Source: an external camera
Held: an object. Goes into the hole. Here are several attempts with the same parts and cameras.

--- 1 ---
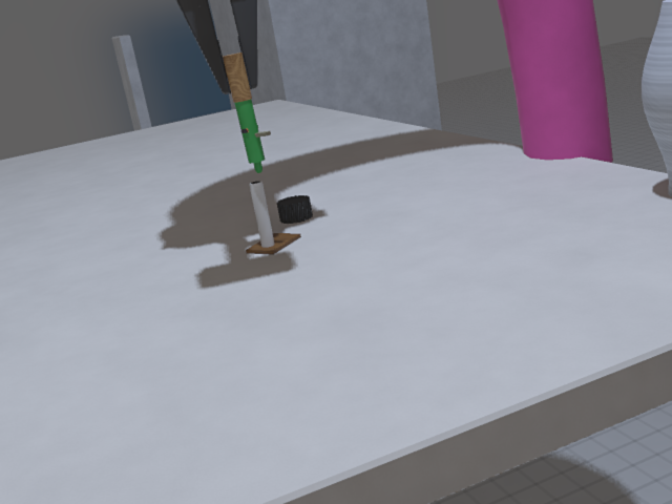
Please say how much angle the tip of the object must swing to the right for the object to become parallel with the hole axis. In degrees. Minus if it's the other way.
-2
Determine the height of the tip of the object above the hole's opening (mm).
7

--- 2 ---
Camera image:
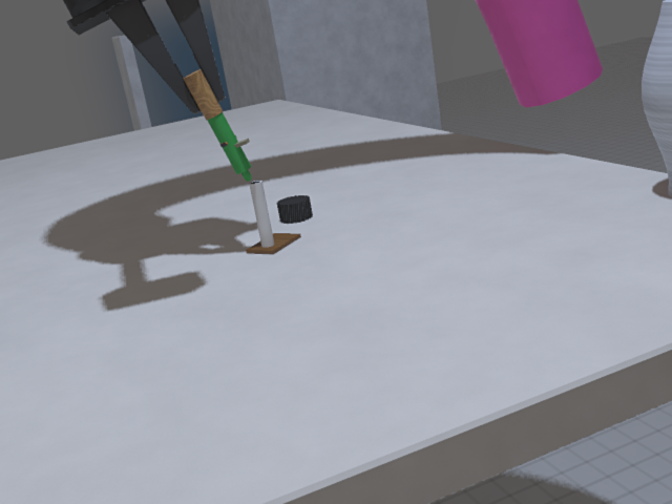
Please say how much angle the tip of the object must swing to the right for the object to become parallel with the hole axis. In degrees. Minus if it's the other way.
-17
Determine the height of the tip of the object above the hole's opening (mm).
3
